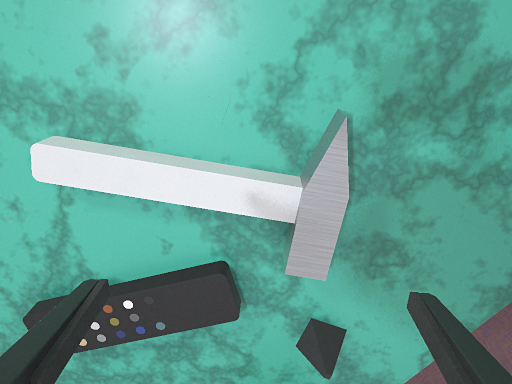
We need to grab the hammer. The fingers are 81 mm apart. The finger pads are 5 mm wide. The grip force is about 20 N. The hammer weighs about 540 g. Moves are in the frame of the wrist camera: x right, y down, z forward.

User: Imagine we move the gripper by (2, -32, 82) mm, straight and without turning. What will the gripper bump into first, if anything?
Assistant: Nothing

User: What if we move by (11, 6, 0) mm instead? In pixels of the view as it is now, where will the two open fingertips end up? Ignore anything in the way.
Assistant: (150, 308) and (449, 321)

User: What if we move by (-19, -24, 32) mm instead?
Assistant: (94, 196) and (318, 204)

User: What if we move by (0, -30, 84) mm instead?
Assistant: (176, 183) and (338, 189)
